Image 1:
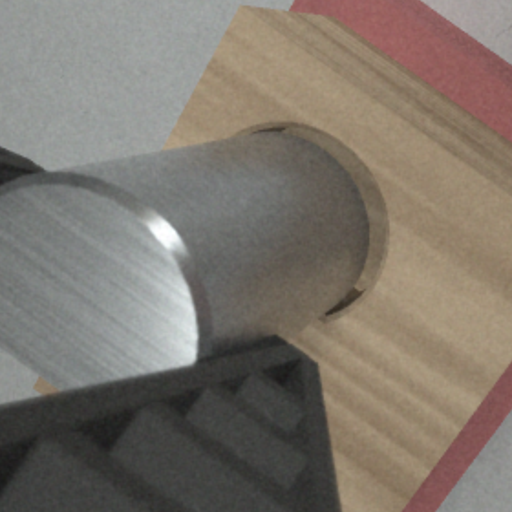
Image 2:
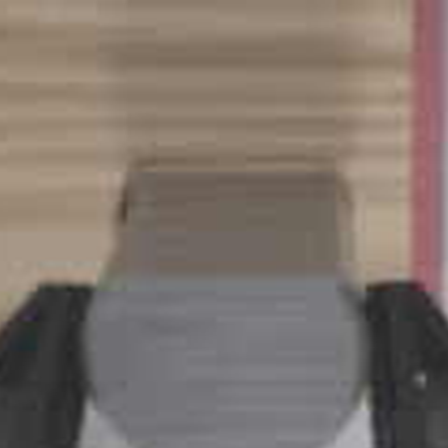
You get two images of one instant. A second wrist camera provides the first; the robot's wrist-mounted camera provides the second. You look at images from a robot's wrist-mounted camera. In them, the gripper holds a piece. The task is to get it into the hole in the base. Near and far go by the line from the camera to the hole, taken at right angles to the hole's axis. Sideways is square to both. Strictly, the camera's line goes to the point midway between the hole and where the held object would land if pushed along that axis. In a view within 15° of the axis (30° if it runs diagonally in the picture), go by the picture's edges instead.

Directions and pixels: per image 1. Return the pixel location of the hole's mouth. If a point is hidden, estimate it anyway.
(288, 226)

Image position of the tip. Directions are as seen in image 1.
(280, 227)

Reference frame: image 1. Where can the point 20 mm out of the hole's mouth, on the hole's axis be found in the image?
(232, 252)

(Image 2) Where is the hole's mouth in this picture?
(233, 232)

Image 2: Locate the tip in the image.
(238, 234)

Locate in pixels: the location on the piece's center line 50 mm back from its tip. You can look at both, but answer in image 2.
(225, 348)

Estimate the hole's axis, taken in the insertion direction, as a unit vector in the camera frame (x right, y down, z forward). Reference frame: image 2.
[-0.03, -0.19, 0.98]

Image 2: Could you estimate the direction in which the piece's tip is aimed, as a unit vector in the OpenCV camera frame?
[-0.03, -0.19, 0.98]

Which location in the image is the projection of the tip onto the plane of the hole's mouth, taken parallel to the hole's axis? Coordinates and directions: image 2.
(238, 231)

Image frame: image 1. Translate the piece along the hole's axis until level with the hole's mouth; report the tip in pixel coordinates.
(284, 225)

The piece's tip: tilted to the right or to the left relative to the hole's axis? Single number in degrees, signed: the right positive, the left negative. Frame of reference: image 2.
0

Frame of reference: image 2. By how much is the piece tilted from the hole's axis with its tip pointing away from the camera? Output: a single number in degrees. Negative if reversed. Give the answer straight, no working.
0

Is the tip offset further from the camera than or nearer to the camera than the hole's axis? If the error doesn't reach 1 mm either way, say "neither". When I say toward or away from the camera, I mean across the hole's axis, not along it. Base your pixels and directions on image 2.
neither

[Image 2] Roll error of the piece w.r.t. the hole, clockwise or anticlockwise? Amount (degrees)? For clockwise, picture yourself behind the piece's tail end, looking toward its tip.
0 degrees
